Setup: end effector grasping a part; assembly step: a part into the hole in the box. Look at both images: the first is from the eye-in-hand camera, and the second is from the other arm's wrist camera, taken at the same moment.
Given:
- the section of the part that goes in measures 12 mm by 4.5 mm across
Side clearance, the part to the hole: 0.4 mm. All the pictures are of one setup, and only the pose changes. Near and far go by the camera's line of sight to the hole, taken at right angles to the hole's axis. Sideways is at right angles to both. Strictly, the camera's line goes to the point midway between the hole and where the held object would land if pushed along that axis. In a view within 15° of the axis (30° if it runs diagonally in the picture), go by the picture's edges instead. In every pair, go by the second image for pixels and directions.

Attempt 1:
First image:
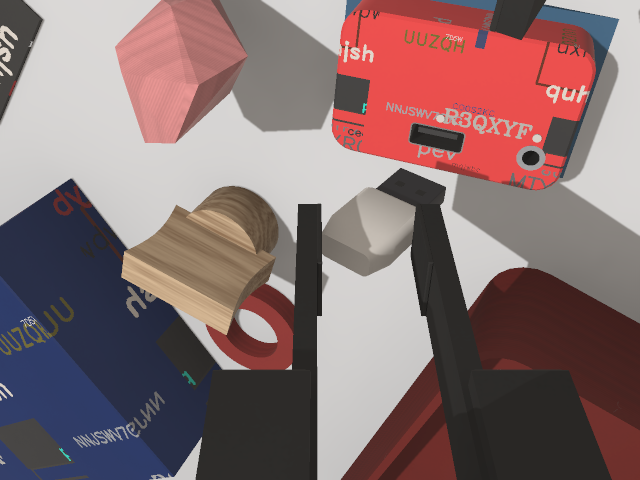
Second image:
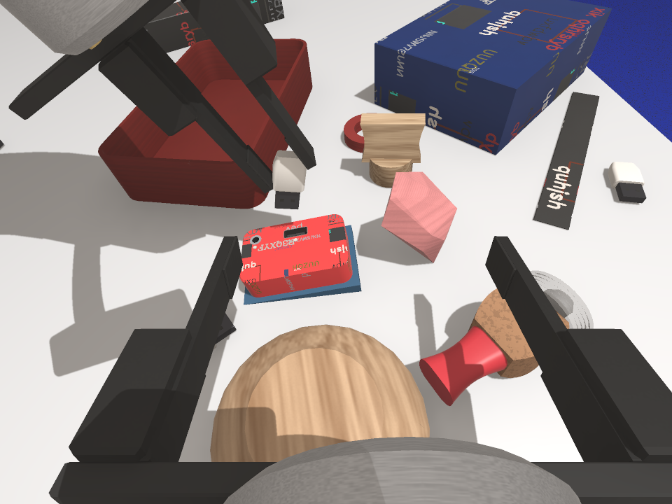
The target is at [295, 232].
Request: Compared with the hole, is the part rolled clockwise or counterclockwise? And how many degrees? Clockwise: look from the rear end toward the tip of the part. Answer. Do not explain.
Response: counterclockwise, 1°

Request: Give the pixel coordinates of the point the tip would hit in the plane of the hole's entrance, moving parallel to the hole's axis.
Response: [295, 227]

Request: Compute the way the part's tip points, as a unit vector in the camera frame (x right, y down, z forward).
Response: [-0.15, 0.69, 0.71]

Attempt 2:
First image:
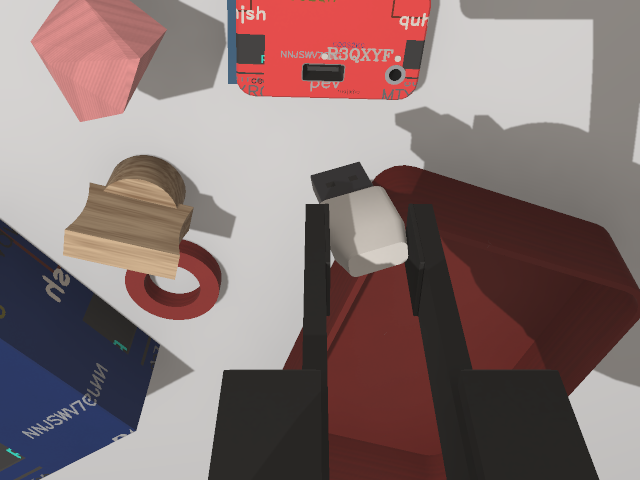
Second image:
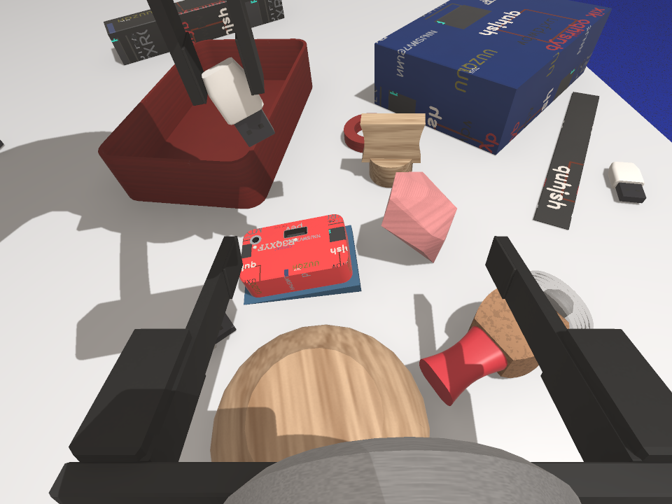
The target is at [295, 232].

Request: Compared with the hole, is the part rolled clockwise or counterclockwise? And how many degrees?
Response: counterclockwise, 13°

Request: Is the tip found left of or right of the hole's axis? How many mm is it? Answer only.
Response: right, 2.1 mm

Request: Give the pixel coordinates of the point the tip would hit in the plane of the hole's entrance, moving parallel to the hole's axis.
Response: [300, 234]

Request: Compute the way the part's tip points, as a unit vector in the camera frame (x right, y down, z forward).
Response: [0.35, 0.56, 0.75]

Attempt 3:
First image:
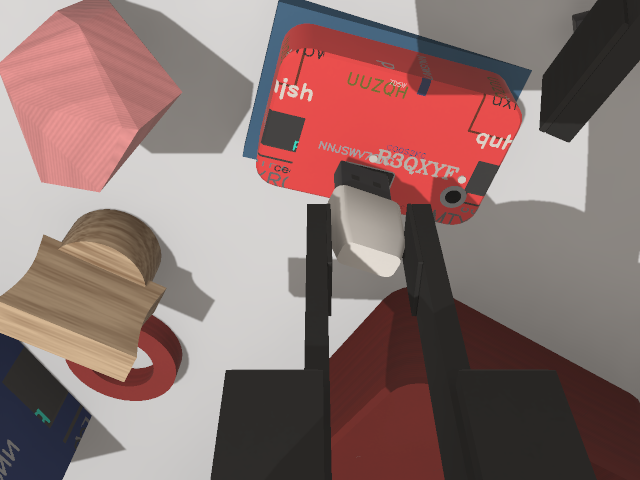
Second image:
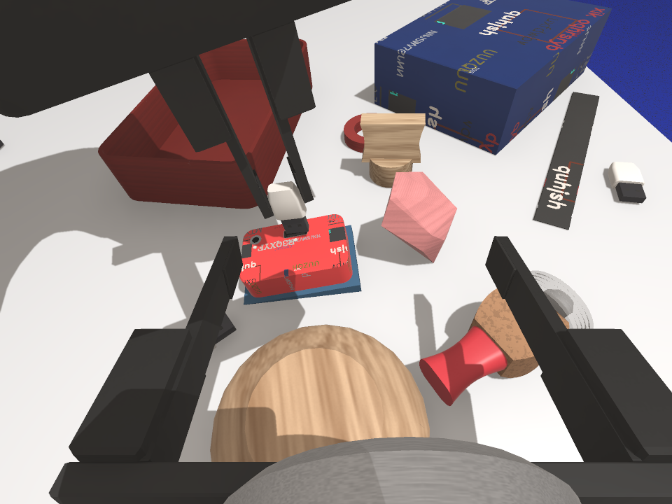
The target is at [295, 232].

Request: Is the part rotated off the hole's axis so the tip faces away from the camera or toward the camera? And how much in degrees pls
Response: 0°

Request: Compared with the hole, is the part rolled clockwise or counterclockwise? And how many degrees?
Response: clockwise, 7°

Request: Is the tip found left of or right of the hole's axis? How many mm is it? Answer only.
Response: right, 1.7 mm

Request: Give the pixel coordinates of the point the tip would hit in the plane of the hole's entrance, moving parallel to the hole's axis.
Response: [300, 235]

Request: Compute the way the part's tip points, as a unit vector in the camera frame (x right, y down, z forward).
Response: [0.18, 0.60, 0.78]

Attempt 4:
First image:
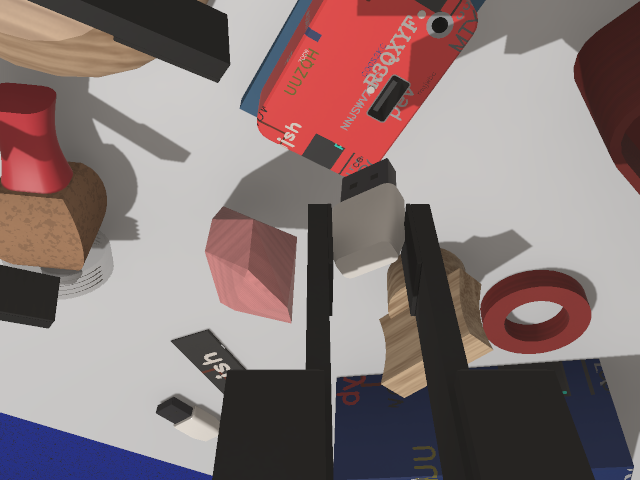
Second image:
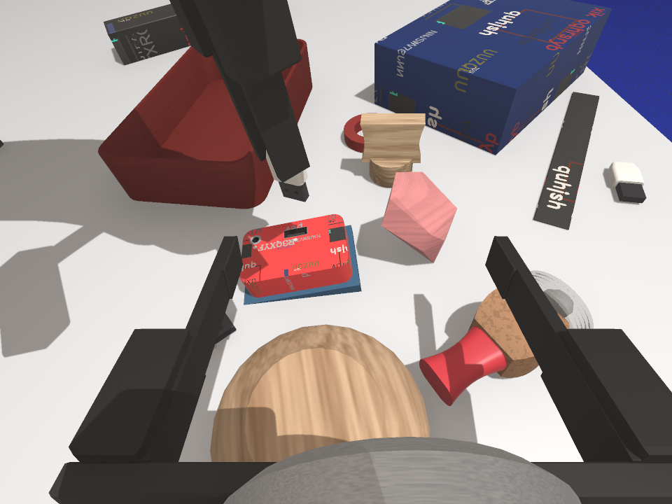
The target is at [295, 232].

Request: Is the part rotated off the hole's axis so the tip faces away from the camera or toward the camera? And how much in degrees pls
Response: away, 4°

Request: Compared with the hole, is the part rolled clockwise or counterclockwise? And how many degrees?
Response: clockwise, 29°

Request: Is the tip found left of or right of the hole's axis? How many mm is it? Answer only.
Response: right, 7.1 mm

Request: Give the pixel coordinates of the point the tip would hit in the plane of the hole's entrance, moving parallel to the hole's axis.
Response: [310, 233]

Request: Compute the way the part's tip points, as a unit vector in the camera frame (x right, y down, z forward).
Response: [0.12, 0.56, 0.82]

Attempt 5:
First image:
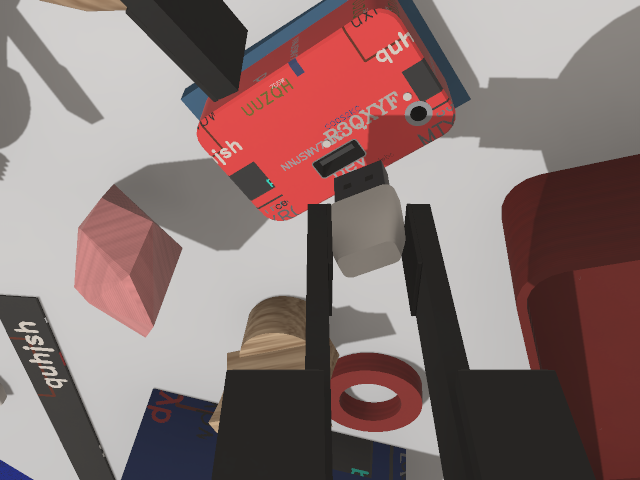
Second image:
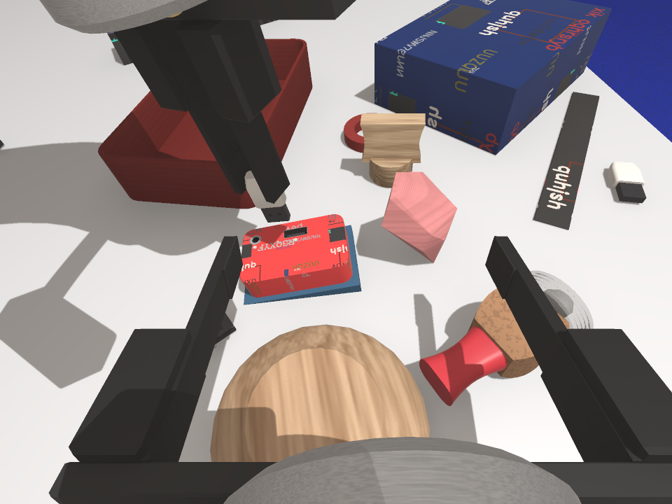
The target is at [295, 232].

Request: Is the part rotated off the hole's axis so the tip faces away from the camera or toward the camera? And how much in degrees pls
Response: toward, 1°

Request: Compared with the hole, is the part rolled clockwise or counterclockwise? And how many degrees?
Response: clockwise, 9°

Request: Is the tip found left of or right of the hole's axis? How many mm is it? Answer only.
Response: left, 5.1 mm

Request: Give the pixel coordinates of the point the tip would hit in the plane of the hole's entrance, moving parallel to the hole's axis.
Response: [285, 233]

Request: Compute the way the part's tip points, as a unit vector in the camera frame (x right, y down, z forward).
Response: [0.20, 0.61, 0.77]

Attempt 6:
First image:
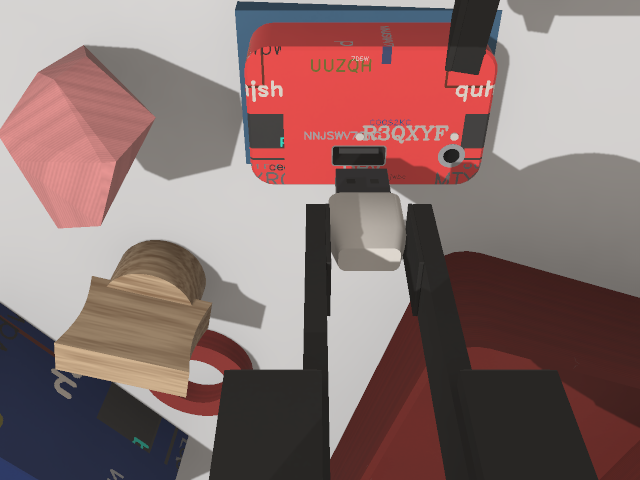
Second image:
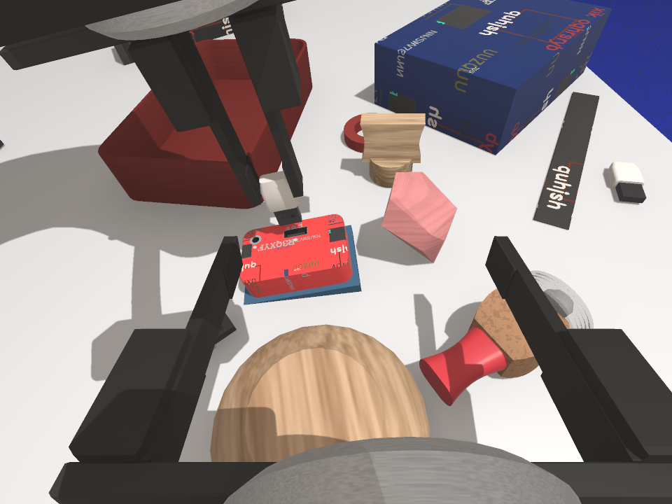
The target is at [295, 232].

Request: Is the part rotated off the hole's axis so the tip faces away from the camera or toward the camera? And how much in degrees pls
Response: 0°

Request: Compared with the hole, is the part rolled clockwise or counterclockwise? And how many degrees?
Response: 0°

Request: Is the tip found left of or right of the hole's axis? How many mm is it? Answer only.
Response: 0.0 mm

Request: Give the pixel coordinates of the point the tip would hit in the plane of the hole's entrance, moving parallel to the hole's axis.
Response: [295, 232]

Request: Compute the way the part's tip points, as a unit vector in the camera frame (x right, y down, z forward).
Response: [0.18, 0.60, 0.78]
